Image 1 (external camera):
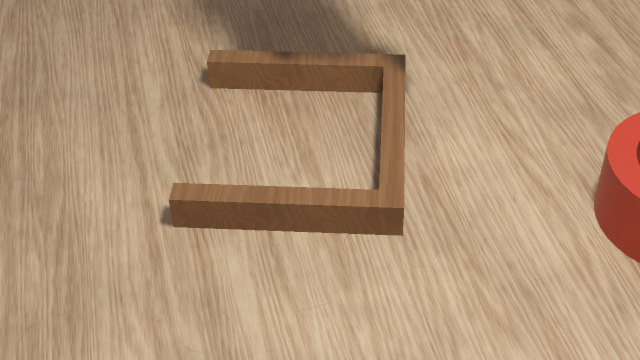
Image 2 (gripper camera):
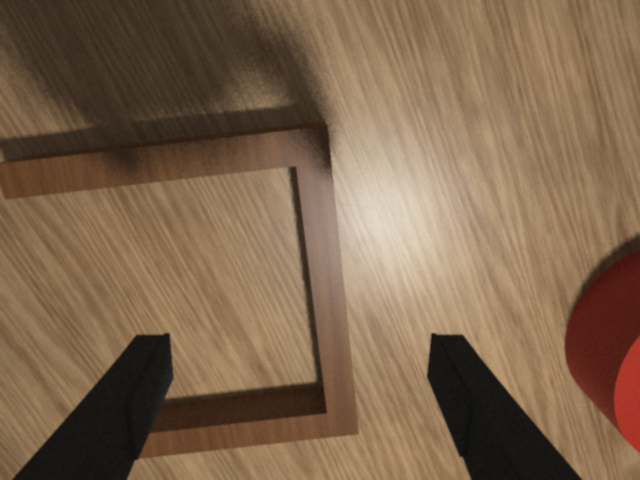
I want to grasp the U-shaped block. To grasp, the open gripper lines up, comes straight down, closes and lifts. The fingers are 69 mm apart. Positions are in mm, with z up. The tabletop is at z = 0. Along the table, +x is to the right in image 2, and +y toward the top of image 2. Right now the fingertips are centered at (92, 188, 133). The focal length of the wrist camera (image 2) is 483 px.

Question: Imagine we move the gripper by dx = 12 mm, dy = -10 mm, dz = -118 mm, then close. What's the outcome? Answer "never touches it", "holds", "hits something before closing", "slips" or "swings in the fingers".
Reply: holds

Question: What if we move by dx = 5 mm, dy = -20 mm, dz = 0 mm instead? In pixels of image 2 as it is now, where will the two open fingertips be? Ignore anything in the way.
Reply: (195, 417) and (439, 415)

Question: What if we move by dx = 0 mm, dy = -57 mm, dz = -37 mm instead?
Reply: (211, 435) and (393, 434)

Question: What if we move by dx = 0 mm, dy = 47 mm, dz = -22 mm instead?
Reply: (175, 164) and (421, 167)
